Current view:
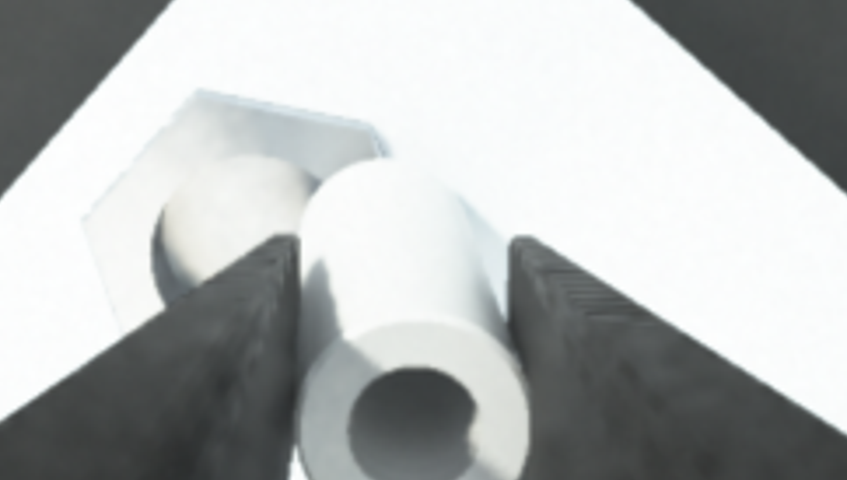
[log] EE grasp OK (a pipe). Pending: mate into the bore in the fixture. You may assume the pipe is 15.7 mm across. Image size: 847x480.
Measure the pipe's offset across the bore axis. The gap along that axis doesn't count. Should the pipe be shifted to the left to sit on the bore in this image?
Yes
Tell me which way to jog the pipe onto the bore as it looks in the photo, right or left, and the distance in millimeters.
Left, 12.0 millimeters
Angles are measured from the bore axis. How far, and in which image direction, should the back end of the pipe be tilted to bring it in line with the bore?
2° to the left
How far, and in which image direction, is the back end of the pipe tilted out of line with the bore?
2° to the right
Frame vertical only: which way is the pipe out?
Toward the top
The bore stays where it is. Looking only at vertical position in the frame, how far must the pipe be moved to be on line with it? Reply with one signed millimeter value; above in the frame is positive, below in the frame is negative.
-1.5 mm
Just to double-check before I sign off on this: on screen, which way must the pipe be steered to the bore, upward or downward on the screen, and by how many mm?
Downward, 1.5 mm
